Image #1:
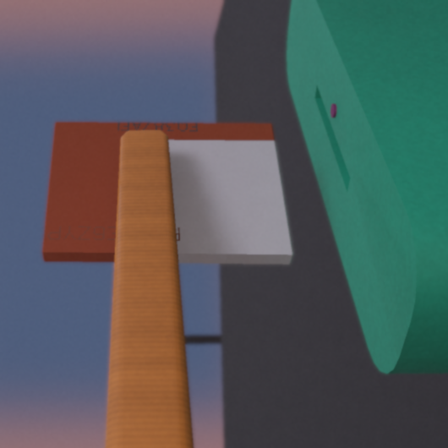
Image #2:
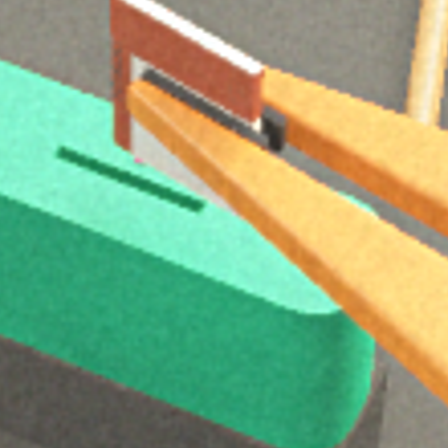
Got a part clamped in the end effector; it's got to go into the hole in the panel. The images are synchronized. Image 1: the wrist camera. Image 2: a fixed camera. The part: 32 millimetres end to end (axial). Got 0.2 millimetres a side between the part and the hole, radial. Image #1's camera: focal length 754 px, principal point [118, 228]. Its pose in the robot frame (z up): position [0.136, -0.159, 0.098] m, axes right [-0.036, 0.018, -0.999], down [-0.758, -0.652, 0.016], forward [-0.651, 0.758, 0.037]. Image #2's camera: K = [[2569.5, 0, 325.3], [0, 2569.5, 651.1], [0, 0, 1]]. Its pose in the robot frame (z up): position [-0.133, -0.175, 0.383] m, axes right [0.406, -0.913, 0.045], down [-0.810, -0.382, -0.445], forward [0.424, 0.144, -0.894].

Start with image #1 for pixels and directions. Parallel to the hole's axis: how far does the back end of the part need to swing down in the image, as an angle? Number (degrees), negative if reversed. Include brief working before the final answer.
Leading end at [281, 189]
30 mm back along its center line: [63, 187]
If it were straight, that would be at [64, 193]
The difference has a component of 6.0 px up in the image
At about 7.21 px/mm, that's 6.0 / 7.21 = 0.8 mm
Its back end leans asin(0.8 / 30) = 2° that way, so its leading end points down in the image
Answer: 2
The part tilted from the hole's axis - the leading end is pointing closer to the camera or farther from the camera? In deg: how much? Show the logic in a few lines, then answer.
Leading end at [281, 189]
30 mm back along its center line: [63, 187]
If it were straight, that would be at [64, 193]
The difference has a component of 0.5 px closer to the camera
At about 0.81 px/mm, that's 0.5 / 0.81 = 0.6 mm
Its back end leans asin(0.6 / 30) = 1° that way, so its leading end points farther from the camera
Answer: 1° farther
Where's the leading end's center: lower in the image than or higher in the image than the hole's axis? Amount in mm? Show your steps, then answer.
Leading end at [281, 189], hole at [330, 134]
Gap along the axis ≈ 8.4 mm
Pushed straight in, it lands at [342, 188]
Its miss has a component of 54.1 px down in the image
Scale that way ≈ 7.1 px/mm
Offset = 54.1 / 7.1 = 7.6 mm
Answer: 7.6 mm lower
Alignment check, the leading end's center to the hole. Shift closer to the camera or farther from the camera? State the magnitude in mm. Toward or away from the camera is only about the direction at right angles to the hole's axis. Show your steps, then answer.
Image #1: leading end at [281, 189], hole at [330, 134]
Image #2: leading end at [183, 179], hole at [129, 179]
Let g be the gap along the axis, d the offset away from image #1's camera, and s the offset downward in image #1
s ≈ 7.6 mm
In image #1 it looks 6.5 mm out along the axis: 0.97 g + 0.24 d - 0.01 s = 6.5
In image #2 it looks 7.8 mm across the axis (right is positive): -0.99 d + 0.14 s = 7.8
Solving: g = 8.5 mm, d = -6.8 mm
Answer: 6.8 mm farther
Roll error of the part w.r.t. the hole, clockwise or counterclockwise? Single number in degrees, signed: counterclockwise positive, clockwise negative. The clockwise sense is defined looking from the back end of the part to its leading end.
-11
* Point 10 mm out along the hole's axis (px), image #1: [261, 135]
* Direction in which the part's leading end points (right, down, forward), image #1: [1.00, 0.01, -0.01]
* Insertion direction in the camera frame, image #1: [1.00, -0.02, -0.04]
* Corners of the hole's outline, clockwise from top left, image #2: [60, 144], [207, 202], [200, 214], [52, 156]
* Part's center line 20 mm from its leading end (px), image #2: [185, 87]
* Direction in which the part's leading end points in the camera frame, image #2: [-0.06, 0.47, 0.88]
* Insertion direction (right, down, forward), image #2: [-0.05, 0.45, 0.89]
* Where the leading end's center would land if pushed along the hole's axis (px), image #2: [184, 214]
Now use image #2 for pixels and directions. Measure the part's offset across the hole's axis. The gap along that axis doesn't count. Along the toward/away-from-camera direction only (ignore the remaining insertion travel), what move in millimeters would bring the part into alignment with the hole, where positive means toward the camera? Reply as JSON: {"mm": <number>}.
{"mm": -6.4}
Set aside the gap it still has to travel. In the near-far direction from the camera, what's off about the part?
It's too near the camera.
